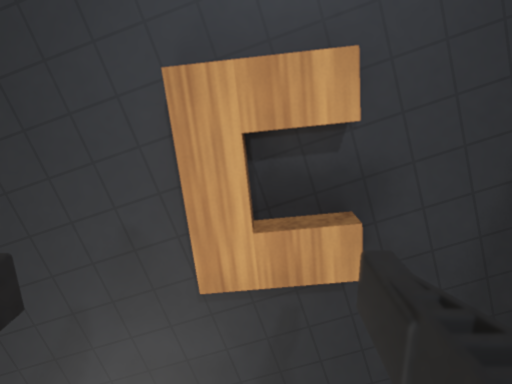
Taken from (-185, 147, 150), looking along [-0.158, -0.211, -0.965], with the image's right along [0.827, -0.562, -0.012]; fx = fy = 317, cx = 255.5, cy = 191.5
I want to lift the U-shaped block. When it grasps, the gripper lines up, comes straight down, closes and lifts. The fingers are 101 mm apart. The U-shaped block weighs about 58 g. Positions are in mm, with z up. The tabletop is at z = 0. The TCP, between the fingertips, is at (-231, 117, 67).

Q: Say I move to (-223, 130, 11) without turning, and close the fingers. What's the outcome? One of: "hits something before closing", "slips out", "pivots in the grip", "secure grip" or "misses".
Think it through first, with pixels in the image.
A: Open fingertips: (101, 187) and (322, 184)
Their height above the table: 11 mm
Way in: clear.
The fingers overlap it by 6 mm from their tips.
Width at the pads: 29 mm
Once gripped, the pads press on it head-on.
Weight: about 58 g
Center of mass: (258, 180), 19 mm horizontally from the middle of where it's gripped
The pads can hold that.
Answer: secure grip
